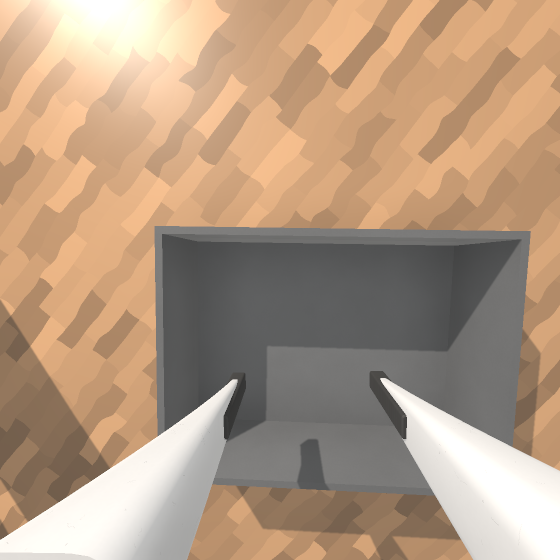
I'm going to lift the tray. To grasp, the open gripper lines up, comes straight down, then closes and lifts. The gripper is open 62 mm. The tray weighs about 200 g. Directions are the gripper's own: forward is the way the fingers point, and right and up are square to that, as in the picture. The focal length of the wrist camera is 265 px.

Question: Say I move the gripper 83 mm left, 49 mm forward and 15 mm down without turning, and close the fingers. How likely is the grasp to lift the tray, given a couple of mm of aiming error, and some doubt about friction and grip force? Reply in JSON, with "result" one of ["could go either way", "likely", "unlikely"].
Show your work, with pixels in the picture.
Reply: Open fingertips: (141, 371) and (228, 370)
Their height above the table: 15 mm
Way in: clear.
The fingers overlap it by 42 mm from their tips.
Width at the pads: 3 mm
Once gripped, the pads press on it head-on.
Weight: about 200 g
Center of mass: (324, 342), 96 mm horizontally from the middle of where it's gripped
The pads can hold that.
Answer: {"result": "likely"}

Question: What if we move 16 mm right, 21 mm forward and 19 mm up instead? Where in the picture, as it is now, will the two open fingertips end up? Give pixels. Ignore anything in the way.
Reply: (277, 331) and (386, 329)

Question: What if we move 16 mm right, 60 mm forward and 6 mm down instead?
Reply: (281, 351) and (366, 350)
